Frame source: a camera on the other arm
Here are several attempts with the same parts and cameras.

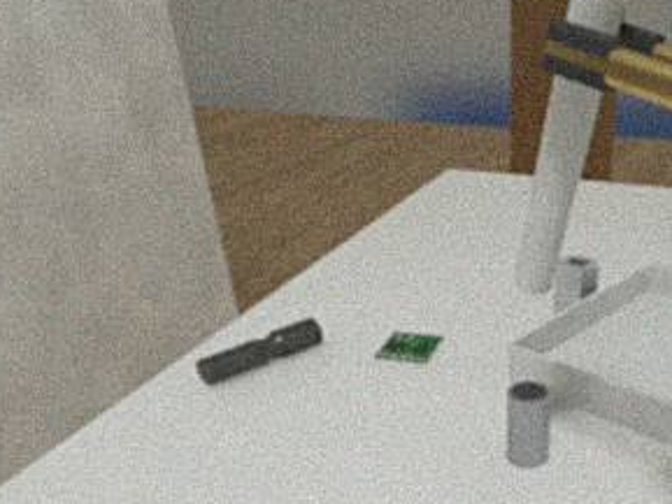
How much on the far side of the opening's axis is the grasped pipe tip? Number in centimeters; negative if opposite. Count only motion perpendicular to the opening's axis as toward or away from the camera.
-0.24
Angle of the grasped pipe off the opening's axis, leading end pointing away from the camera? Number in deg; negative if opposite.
15
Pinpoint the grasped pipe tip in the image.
[532, 282]
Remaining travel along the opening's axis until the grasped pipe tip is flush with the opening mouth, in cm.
4.89 cm

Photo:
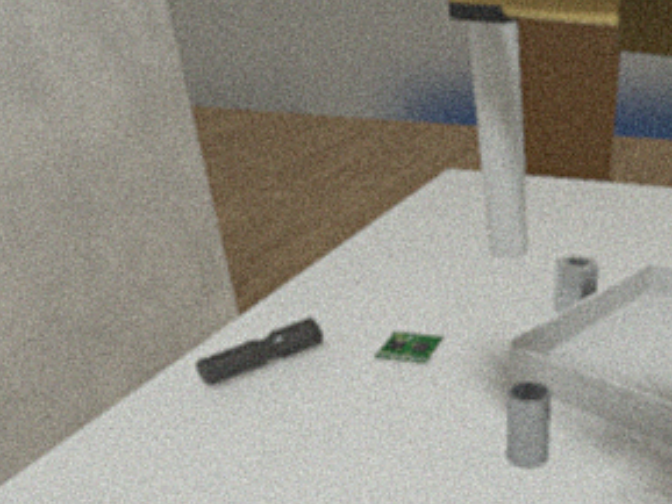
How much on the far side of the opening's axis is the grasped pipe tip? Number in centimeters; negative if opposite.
0.31
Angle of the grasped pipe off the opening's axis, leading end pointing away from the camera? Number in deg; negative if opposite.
6
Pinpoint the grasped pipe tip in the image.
[509, 250]
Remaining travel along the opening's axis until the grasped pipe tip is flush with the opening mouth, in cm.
5.93 cm

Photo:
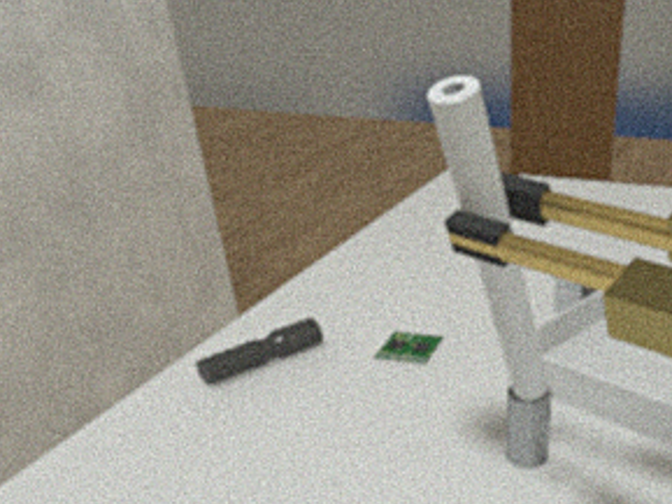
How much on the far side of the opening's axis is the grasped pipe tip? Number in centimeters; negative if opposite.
-0.18
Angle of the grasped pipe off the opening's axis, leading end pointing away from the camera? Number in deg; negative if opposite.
18
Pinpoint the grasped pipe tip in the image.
[530, 386]
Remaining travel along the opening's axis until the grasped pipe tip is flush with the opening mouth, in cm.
0.33 cm

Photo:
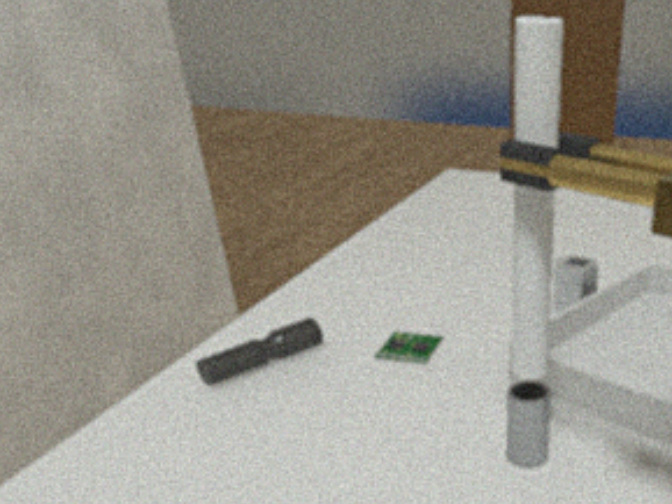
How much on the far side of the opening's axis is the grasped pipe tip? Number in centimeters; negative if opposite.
0.00
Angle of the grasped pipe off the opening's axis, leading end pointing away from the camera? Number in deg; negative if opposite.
0
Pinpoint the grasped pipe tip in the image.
[529, 370]
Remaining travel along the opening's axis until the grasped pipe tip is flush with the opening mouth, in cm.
1.02 cm

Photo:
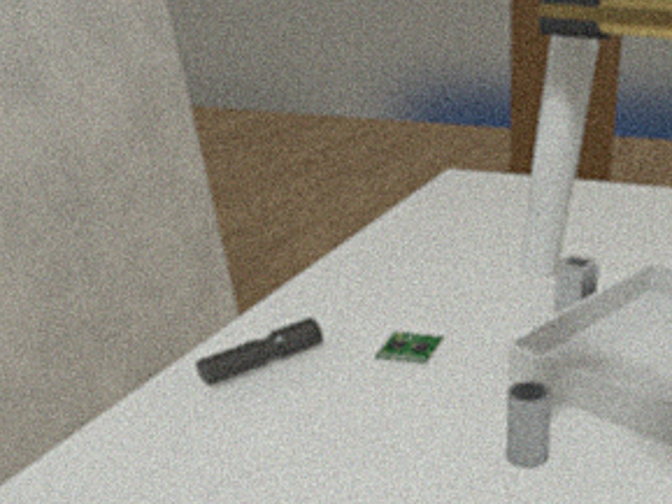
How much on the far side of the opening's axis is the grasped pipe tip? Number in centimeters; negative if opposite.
-0.15
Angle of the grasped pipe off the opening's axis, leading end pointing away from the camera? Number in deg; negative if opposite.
3
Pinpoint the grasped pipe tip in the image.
[538, 269]
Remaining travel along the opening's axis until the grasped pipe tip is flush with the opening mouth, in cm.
5.41 cm

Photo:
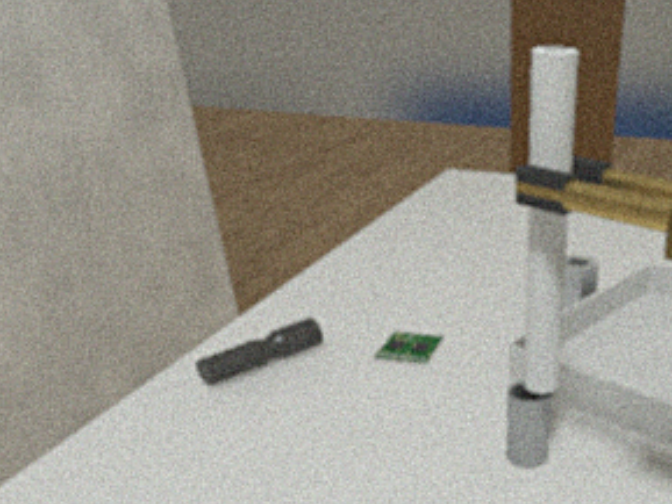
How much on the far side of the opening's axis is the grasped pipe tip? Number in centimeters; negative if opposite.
0.34
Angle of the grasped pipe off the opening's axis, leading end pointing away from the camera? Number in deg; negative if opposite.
0
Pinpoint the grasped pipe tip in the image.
[541, 384]
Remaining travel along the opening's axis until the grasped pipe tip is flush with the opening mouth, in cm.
0.17 cm

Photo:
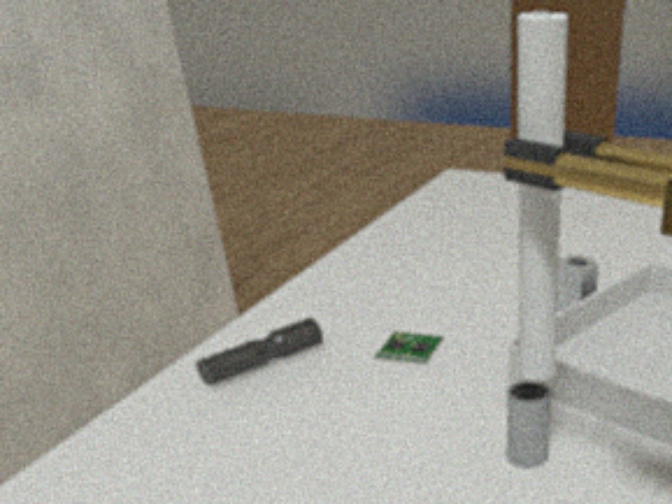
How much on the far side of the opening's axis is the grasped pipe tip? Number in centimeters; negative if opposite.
-0.34
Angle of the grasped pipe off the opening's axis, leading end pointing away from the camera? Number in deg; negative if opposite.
1
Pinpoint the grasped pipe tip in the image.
[537, 371]
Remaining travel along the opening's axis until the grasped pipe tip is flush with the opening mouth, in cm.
1.17 cm

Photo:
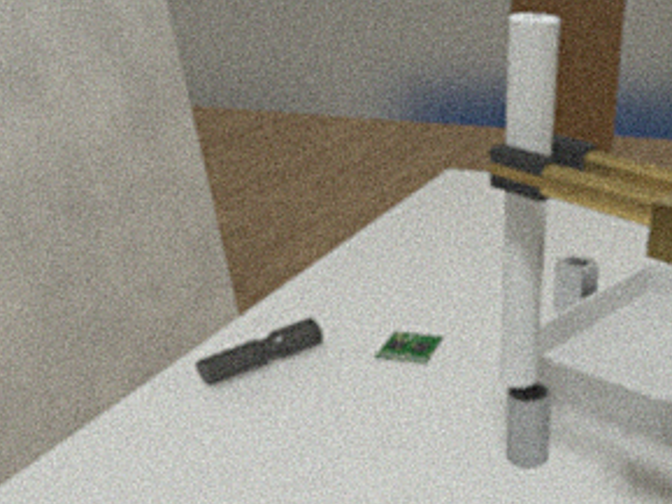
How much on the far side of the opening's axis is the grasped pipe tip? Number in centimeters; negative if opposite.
-0.88
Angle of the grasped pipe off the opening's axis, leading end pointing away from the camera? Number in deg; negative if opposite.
3
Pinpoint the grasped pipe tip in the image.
[518, 377]
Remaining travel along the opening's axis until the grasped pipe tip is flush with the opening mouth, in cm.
1.17 cm
